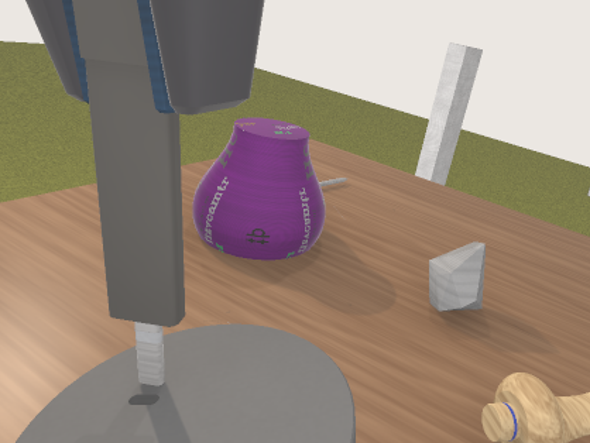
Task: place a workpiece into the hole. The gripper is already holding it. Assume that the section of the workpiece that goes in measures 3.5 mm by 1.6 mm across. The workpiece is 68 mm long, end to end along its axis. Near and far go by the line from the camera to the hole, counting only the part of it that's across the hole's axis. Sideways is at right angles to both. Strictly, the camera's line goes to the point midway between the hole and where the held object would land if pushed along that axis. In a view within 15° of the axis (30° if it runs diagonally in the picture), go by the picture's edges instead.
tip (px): (152, 380)
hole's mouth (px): (144, 399)
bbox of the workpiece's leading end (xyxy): [139, 375, 164, 386]
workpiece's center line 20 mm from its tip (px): (144, 251)
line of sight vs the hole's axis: 51°
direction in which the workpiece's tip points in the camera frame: [-0.11, 0.93, 0.34]
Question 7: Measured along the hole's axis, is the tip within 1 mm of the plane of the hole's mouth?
yes
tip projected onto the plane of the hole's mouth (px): (152, 382)
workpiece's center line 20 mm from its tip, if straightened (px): (128, 249)
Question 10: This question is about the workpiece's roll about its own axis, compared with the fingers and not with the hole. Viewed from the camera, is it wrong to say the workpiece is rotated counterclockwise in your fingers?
No
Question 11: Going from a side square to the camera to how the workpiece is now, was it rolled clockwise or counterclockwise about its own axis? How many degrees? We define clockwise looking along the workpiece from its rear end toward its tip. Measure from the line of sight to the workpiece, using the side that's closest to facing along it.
clockwise, 32°
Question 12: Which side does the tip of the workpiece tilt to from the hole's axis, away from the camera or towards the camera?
away
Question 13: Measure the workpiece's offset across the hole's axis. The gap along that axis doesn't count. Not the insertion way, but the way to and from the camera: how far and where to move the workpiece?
3 mm closer to the camera
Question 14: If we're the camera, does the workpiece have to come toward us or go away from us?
toward us
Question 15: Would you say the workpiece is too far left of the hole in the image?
No
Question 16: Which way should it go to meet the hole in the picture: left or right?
Left
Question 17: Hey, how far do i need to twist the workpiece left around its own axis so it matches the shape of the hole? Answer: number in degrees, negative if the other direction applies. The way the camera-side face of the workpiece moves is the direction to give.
-6
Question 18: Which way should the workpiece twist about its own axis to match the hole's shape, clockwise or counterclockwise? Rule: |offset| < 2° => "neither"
counterclockwise
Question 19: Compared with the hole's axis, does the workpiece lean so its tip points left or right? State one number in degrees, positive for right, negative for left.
-5
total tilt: 6°
